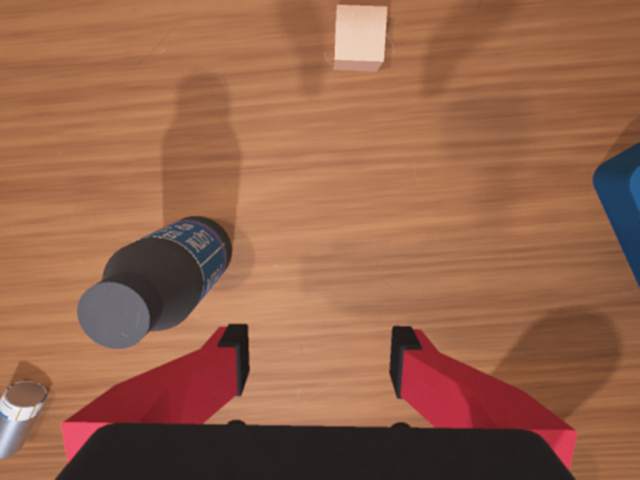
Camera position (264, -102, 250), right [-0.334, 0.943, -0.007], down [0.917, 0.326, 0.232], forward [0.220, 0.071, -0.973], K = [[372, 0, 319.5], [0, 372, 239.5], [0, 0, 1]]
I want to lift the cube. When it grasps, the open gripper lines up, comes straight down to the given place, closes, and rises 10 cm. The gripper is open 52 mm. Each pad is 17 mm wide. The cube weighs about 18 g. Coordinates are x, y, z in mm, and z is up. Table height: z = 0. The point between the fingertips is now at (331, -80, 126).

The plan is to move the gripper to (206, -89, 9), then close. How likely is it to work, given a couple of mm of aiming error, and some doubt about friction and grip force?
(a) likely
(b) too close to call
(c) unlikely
b

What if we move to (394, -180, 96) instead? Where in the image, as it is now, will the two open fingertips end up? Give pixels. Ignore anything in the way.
(17, 363) and (128, 364)

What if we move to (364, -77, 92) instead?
(247, 370) and (356, 371)
